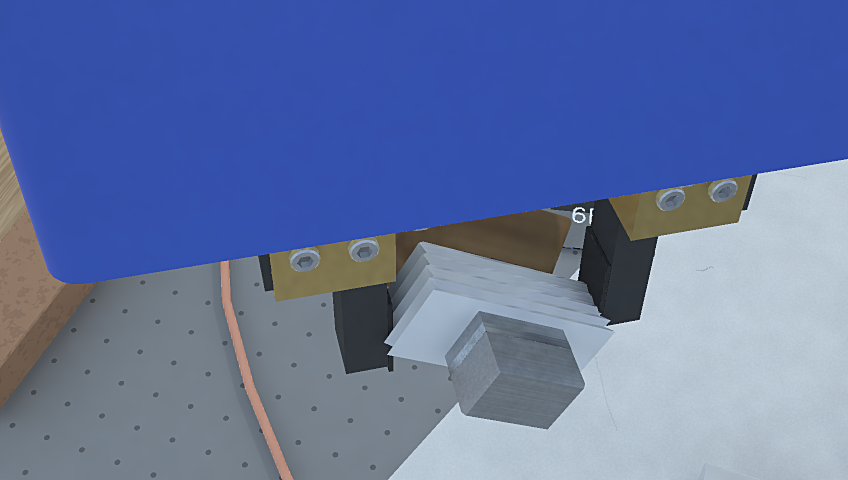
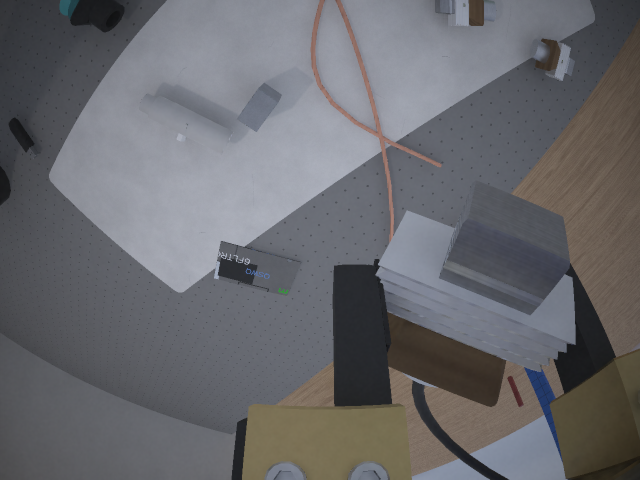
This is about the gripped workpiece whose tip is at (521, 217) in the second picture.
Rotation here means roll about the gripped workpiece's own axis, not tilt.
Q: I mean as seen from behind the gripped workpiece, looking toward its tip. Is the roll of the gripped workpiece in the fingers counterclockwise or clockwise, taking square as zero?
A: Counterclockwise

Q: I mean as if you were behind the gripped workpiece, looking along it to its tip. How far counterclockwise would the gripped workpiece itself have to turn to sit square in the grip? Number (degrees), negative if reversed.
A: -29
